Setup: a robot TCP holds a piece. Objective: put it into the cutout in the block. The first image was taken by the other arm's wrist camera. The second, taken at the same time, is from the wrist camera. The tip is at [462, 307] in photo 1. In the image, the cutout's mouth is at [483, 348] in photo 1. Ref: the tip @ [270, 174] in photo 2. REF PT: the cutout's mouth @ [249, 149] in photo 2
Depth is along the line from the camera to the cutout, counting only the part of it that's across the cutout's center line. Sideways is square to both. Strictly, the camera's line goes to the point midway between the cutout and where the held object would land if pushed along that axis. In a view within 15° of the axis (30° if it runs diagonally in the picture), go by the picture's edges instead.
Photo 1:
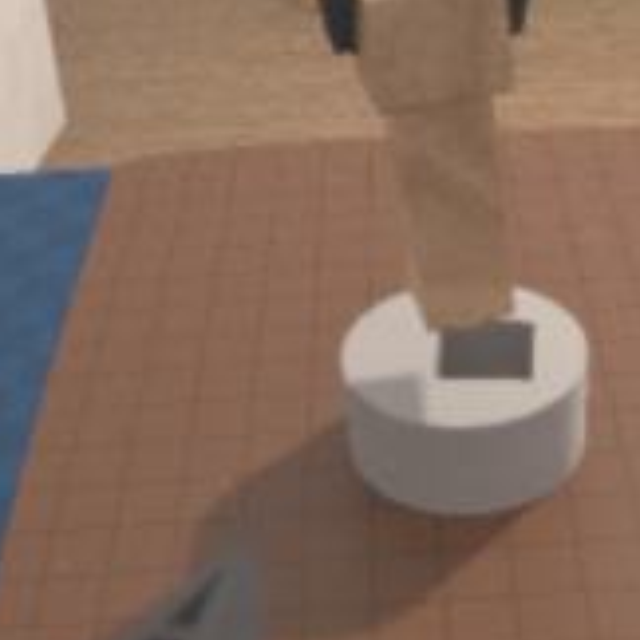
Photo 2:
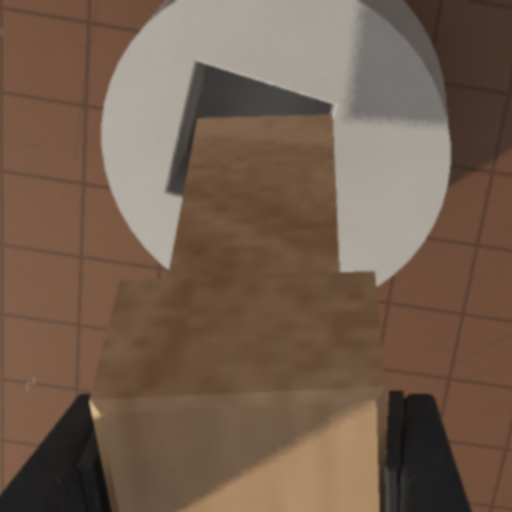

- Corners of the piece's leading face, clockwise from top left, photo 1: [416, 297], [491, 281], [510, 316], [432, 333]
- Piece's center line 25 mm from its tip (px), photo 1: [449, 212]
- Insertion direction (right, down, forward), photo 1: [-0.02, 0.75, 0.66]
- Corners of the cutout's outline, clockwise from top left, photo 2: [196, 61], [335, 105], [298, 230], [166, 191]
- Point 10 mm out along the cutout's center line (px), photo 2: [242, 168]
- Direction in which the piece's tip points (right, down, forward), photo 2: [-0.08, -0.58, 0.81]
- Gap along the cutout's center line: 13.4 mm
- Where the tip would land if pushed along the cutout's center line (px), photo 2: [278, 147]
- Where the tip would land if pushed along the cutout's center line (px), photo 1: [464, 352]

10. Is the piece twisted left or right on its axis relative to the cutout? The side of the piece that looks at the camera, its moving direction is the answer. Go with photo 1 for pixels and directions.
Right

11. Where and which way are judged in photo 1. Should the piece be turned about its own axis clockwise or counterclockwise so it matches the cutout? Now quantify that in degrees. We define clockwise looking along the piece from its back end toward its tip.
18° clockwise

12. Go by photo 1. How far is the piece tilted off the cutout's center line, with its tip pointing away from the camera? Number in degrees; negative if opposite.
-5

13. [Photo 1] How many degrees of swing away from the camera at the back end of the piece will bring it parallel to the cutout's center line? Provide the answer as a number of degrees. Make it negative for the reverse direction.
-5

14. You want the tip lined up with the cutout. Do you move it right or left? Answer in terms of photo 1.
Right

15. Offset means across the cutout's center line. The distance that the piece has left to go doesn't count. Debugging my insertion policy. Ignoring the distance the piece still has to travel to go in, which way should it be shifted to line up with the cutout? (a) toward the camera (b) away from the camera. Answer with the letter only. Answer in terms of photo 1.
b

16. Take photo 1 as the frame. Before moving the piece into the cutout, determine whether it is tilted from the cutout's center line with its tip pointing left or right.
Right

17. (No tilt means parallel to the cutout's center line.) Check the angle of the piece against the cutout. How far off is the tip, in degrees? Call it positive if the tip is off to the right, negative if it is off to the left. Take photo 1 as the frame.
+5°
